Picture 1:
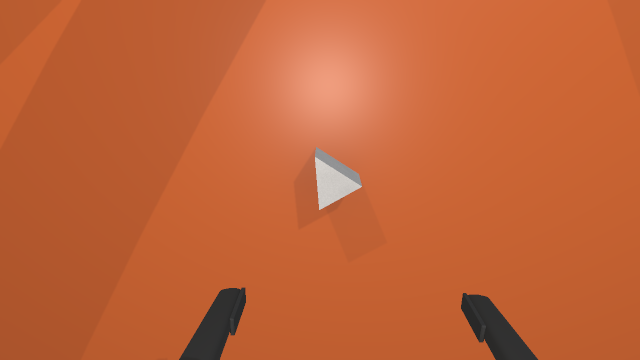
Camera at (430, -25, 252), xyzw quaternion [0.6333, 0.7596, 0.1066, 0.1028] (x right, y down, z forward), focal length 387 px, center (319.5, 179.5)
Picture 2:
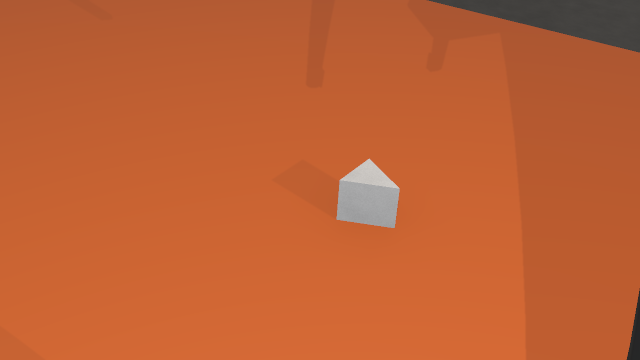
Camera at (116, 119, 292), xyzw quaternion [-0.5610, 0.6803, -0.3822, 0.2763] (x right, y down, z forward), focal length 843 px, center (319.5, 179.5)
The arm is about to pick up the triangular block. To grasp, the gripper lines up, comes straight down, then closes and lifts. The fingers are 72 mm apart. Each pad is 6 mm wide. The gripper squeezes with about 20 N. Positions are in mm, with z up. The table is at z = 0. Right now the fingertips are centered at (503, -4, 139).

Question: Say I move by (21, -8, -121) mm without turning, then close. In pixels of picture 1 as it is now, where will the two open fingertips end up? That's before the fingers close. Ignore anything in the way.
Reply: (268, 212) and (379, 215)

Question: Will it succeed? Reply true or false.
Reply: false

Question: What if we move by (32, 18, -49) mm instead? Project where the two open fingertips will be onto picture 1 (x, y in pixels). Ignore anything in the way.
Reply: (294, 298) and (444, 302)

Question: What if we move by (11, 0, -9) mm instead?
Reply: (247, 306) and (444, 311)

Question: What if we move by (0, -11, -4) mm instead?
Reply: (217, 281) and (426, 287)

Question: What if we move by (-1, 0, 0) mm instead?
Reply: (246, 291) and (462, 297)
